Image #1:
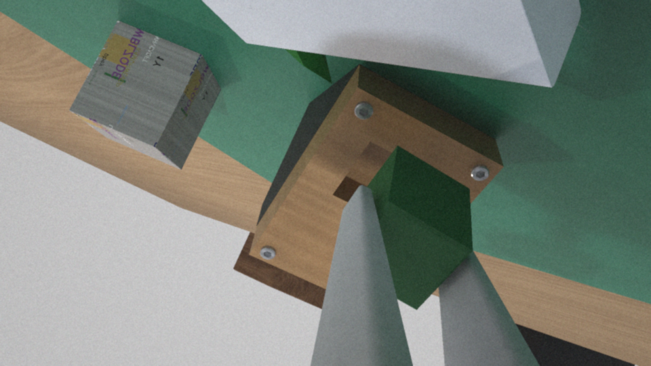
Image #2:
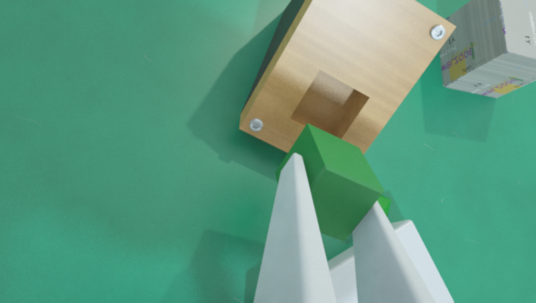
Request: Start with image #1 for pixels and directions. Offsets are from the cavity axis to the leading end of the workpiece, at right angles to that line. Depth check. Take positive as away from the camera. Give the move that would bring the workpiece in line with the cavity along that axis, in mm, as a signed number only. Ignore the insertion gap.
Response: +12
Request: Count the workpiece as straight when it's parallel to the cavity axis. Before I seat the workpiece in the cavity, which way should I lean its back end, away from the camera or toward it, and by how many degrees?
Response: Away from the camera, by 4 degrees.
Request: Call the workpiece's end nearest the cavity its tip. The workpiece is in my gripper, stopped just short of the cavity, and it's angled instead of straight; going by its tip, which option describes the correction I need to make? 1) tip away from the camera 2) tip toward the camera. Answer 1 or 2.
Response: 2
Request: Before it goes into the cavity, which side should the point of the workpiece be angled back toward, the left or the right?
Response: It should be angled back toward the left.
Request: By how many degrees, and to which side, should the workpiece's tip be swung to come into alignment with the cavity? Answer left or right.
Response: 5 degrees, left
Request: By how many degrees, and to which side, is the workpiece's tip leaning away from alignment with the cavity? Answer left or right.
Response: 5 degrees, right
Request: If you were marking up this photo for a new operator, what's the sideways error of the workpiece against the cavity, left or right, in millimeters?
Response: Right, 9 mm
